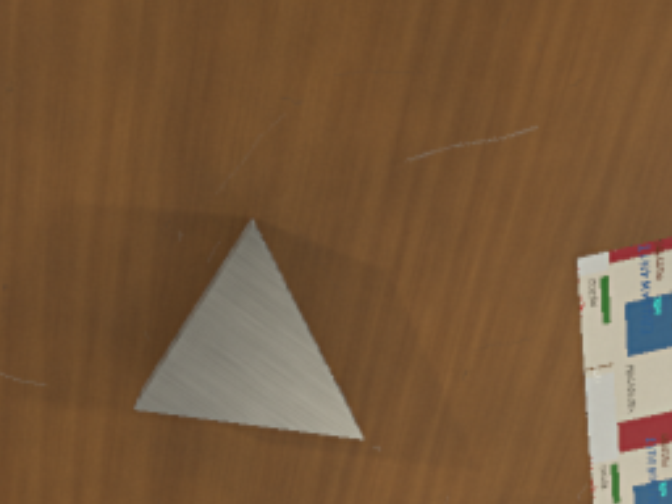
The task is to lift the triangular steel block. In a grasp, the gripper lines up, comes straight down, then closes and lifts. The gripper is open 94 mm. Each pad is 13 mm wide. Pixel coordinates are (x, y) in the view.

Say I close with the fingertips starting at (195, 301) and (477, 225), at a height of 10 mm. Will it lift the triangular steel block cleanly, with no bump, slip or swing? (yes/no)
no
